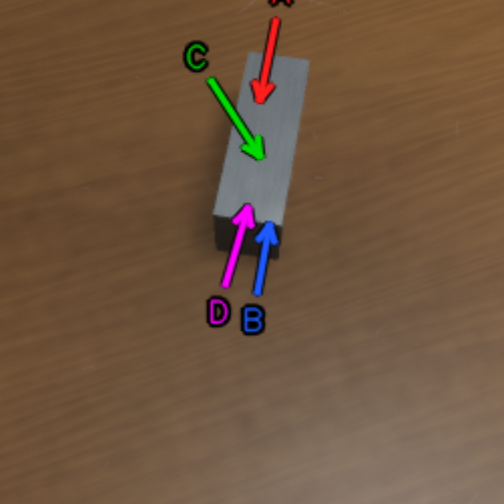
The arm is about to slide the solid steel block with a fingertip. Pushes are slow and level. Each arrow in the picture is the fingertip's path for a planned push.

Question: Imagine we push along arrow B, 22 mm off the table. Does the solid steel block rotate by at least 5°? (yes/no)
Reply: no
